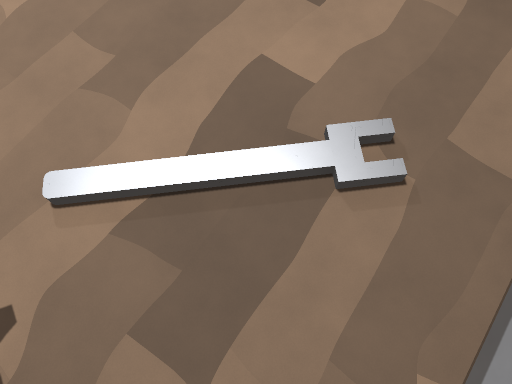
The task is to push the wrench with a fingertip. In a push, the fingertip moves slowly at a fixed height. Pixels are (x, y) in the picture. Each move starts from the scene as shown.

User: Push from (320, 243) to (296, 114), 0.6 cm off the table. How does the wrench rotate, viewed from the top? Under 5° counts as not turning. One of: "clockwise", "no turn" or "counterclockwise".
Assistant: counterclockwise

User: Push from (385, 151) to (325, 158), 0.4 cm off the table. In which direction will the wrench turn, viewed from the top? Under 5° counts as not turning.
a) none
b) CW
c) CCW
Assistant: a

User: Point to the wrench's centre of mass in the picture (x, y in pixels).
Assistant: (240, 167)
